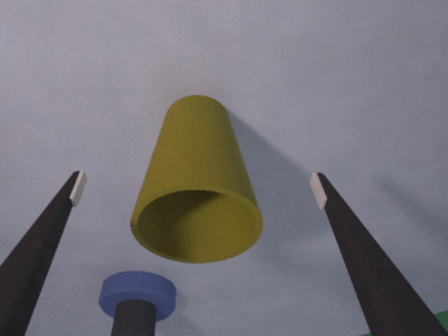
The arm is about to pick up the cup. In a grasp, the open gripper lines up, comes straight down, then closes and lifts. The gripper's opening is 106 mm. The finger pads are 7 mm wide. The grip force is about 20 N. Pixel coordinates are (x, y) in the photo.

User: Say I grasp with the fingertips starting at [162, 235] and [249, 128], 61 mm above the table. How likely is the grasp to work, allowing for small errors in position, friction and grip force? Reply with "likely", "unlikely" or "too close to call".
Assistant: likely
